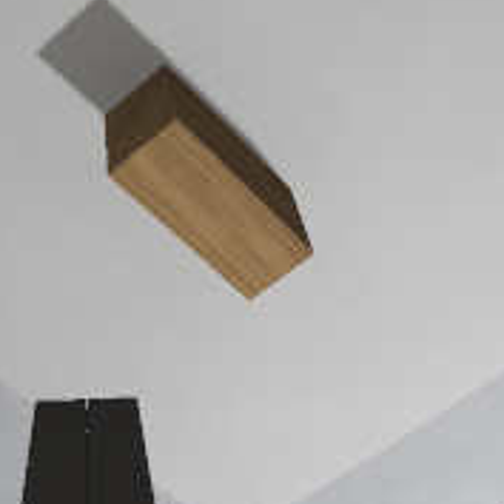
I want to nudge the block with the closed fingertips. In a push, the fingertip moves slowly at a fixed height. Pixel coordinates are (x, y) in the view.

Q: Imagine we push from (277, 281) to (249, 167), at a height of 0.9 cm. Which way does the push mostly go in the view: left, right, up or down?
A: up

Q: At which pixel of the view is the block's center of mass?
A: (208, 183)

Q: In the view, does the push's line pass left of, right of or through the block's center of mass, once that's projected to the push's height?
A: Right of it

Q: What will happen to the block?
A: It slides, and turns counterclockwise by about 15° (seen from above).
